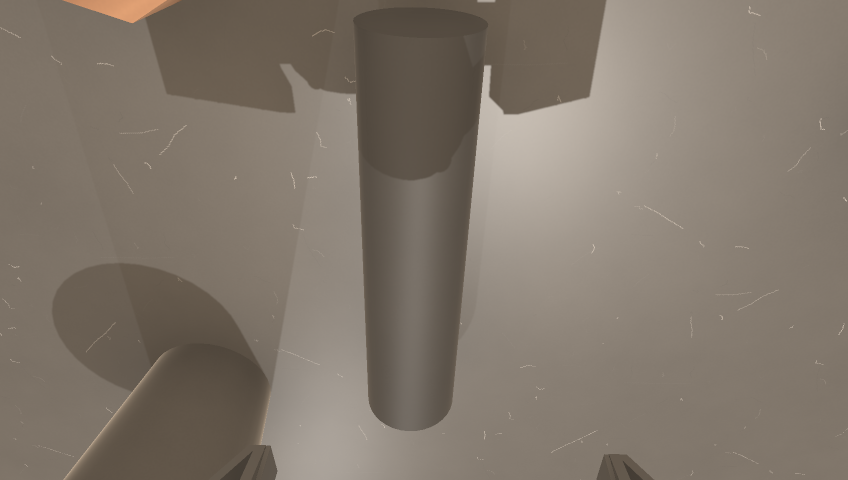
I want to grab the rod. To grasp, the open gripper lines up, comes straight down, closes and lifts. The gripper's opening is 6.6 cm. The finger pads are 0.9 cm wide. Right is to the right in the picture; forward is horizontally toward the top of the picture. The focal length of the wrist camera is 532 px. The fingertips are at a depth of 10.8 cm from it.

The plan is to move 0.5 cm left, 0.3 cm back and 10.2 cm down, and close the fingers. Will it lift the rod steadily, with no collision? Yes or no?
Yes

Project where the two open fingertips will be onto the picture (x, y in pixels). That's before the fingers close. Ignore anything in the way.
(336, 211) and (517, 214)

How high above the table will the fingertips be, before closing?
0.6 cm

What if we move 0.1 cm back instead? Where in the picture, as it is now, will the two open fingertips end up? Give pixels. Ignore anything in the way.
(275, 459) and (599, 468)

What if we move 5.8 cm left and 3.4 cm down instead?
(88, 333) and (340, 338)

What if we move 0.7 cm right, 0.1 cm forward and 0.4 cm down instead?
(310, 437) and (629, 445)
